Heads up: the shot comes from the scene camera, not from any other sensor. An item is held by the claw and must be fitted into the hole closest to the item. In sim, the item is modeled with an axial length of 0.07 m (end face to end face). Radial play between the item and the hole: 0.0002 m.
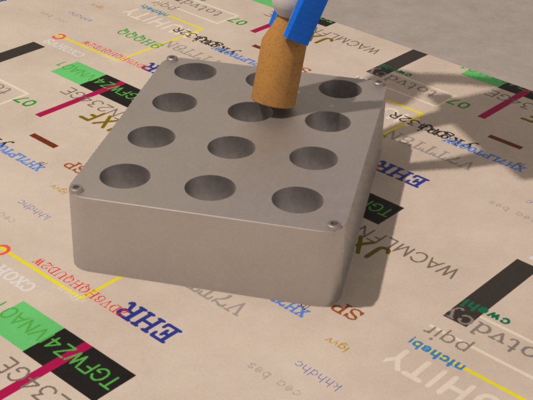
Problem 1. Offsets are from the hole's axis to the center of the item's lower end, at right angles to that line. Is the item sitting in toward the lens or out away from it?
out
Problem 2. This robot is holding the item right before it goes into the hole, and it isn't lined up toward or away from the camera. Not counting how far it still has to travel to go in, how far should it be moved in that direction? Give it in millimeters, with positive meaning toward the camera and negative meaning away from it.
+4 mm
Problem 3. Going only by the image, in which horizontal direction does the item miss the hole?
Rightward
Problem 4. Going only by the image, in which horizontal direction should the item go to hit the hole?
Leftward
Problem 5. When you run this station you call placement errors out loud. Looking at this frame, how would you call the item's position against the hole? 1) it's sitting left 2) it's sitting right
2
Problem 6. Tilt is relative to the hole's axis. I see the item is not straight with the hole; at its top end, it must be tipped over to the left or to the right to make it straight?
It must be tipped to the left.
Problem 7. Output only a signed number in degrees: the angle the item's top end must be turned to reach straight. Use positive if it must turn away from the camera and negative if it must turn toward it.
-11.9
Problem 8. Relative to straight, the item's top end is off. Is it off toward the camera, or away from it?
away
